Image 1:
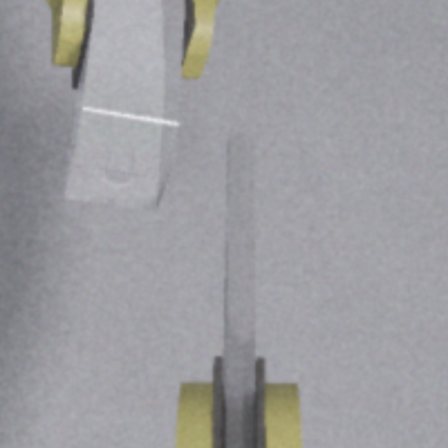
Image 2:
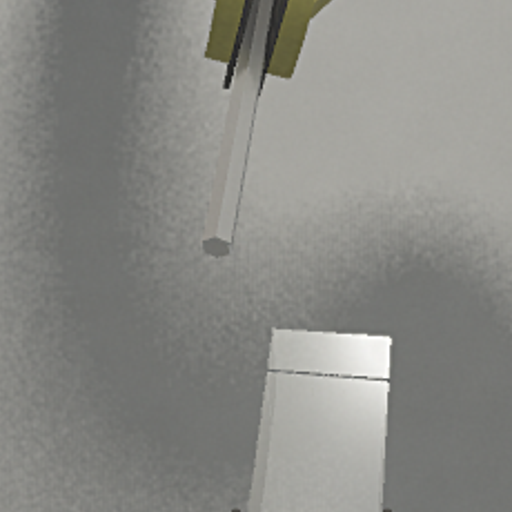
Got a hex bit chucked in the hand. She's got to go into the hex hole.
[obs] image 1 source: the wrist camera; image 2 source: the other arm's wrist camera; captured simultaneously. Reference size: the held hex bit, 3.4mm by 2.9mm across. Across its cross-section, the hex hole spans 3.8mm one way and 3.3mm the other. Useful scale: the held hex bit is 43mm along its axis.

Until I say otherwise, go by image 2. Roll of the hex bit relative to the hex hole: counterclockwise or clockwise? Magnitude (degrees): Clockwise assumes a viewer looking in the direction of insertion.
Can't tell exactly from this view: probably between 12.0 degrees clockwise and 20.0 degrees counterclockwise. I'd look again from closer, or from another side.
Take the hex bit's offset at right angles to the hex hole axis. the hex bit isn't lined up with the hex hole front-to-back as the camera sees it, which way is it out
forward, toward the camera
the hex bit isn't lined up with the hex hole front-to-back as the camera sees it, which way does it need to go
back, away from the camera
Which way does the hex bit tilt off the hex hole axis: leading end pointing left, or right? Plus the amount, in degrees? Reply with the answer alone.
right, 0.3 degrees
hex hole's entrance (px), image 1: (118, 178)
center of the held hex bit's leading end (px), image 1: (240, 139)
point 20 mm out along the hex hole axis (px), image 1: (104, 322)
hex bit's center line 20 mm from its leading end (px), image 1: (239, 296)
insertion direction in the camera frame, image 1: [0.02, -0.78, 0.63]
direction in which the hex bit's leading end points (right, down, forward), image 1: [0.01, -0.79, 0.61]
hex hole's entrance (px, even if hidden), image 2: (330, 365)
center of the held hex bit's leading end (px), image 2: (216, 249)
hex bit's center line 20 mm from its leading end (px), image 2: (241, 113)
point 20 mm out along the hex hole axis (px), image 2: (343, 227)
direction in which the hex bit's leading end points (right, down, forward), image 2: [-0.08, 0.77, -0.64]
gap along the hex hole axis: 2.8 mm
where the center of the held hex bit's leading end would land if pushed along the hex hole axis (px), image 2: (212, 270)
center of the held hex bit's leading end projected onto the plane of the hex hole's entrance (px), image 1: (240, 121)
